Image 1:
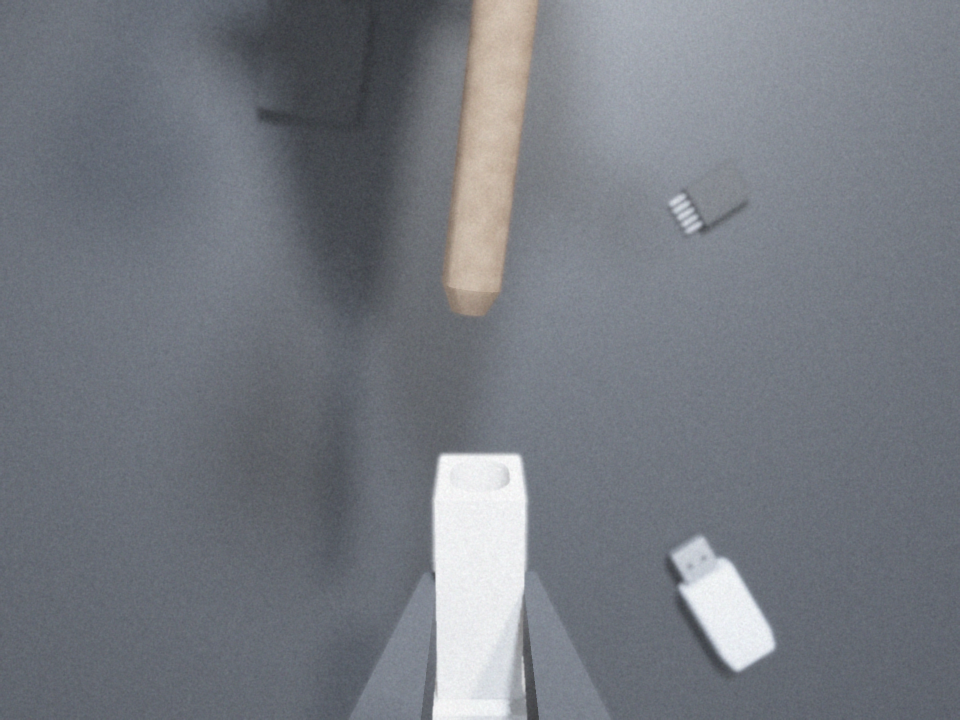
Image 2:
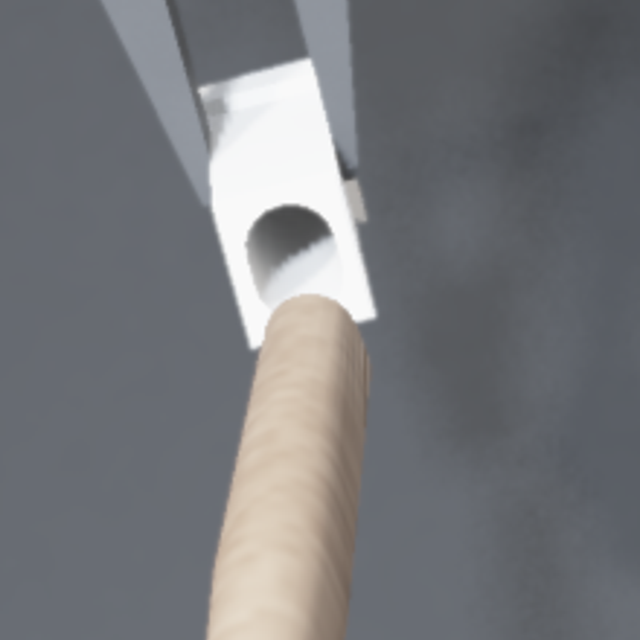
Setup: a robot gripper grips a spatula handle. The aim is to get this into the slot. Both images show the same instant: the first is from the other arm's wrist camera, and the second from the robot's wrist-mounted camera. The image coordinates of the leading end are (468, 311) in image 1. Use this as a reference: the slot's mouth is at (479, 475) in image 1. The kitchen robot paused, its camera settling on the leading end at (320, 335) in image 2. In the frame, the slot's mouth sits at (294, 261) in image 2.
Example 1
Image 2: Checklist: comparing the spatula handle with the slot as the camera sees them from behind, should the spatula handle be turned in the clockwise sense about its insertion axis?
Yes
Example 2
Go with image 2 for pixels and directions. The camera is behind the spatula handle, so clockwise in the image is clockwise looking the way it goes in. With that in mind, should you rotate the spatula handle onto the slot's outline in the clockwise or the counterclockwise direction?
Rotate it in the clockwise direction.
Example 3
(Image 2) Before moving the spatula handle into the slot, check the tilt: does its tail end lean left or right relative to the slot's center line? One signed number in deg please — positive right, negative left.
-6.8
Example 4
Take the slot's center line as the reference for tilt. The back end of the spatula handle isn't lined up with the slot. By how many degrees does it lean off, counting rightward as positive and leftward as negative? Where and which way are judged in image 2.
-6.8°
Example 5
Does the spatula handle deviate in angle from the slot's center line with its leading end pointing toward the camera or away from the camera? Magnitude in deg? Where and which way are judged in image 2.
2.4 degrees toward
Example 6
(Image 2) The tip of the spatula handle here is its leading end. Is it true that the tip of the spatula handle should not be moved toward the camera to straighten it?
Yes
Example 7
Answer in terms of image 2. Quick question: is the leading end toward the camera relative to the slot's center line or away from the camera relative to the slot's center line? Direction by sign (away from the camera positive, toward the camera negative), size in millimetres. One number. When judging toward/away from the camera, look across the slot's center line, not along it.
-2
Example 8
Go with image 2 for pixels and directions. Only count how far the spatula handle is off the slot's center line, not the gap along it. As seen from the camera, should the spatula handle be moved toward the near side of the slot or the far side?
far
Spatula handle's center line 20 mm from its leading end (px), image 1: (484, 177)
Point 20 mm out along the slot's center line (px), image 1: (479, 357)
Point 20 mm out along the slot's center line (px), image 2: (302, 326)
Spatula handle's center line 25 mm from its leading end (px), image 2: (302, 454)
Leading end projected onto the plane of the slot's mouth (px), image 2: (307, 244)
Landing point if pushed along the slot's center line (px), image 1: (468, 478)
